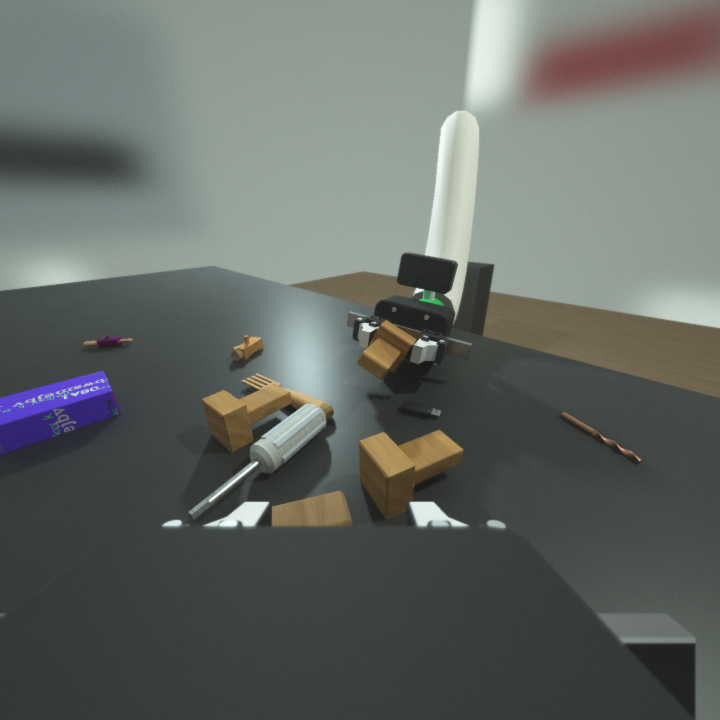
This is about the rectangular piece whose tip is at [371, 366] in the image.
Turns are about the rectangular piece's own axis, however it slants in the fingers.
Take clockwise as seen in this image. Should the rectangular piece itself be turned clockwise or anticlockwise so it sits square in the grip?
Anticlockwise
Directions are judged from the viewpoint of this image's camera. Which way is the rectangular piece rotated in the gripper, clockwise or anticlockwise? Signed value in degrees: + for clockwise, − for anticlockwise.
19.7
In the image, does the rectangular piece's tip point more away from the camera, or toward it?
Toward
